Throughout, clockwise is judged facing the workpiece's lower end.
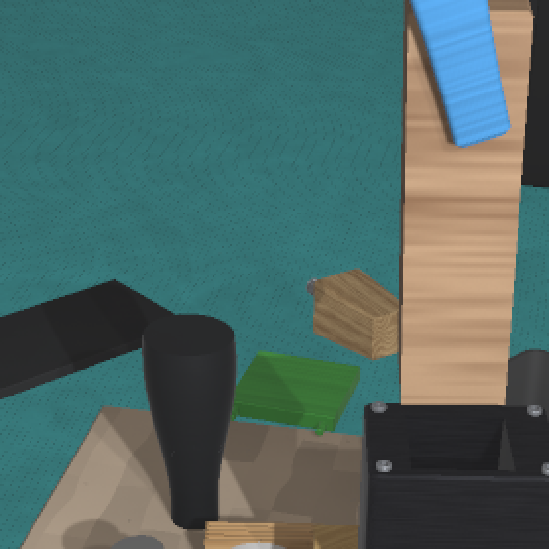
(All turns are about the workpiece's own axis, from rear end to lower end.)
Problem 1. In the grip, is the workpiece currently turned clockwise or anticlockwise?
Anticlockwise

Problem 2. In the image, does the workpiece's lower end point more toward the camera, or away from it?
Away
